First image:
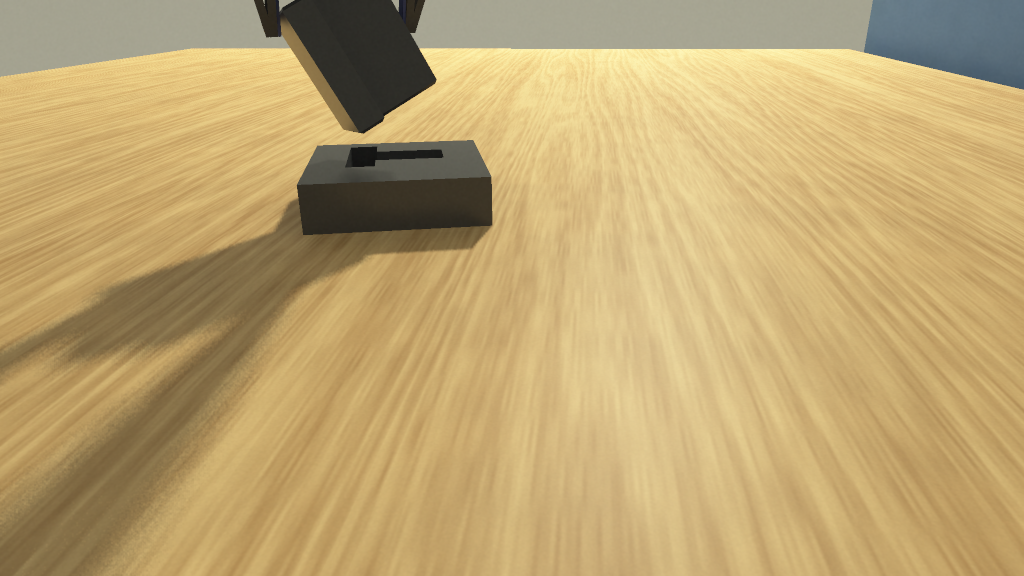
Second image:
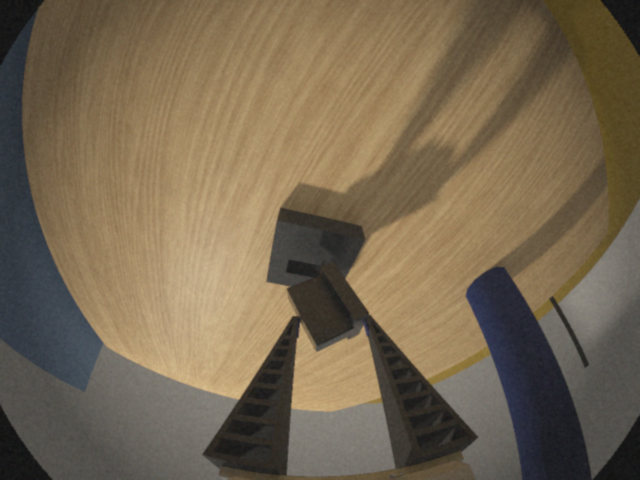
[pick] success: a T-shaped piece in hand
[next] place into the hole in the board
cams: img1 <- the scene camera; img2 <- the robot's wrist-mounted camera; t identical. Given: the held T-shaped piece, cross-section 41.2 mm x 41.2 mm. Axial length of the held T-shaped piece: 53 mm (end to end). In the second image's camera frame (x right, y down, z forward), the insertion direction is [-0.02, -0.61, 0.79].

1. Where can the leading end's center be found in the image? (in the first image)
(393, 107)
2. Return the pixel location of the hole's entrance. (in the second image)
(309, 270)
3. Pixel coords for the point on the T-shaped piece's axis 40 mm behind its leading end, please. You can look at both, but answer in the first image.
(339, 20)
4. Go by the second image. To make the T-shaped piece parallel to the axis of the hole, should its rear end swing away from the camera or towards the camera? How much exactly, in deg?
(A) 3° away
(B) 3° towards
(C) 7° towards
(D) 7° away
C
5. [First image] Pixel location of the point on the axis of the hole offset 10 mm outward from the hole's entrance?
(394, 132)
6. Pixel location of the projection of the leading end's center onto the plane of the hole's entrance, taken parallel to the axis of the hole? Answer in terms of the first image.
(396, 157)
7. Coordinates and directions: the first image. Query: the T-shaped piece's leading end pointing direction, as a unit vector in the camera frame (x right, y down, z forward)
[0.47, 0.78, 0.40]
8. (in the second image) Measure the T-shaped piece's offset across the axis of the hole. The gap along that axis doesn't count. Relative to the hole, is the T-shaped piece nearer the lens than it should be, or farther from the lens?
Nearer
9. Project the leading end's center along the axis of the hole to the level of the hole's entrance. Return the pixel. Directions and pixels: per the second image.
(310, 266)
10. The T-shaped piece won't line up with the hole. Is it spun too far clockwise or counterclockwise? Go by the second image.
It's spun 15° too far counterclockwise.
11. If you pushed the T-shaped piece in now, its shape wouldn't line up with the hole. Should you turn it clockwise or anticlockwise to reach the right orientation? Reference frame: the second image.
Turn it clockwise.
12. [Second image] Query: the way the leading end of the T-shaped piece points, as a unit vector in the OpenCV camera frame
[-0.47, -0.64, 0.61]
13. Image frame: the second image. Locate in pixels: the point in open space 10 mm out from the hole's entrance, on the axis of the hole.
(308, 278)
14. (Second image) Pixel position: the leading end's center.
(309, 284)
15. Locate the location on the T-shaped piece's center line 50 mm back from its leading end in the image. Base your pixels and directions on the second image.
(339, 333)
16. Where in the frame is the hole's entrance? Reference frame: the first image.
(395, 155)
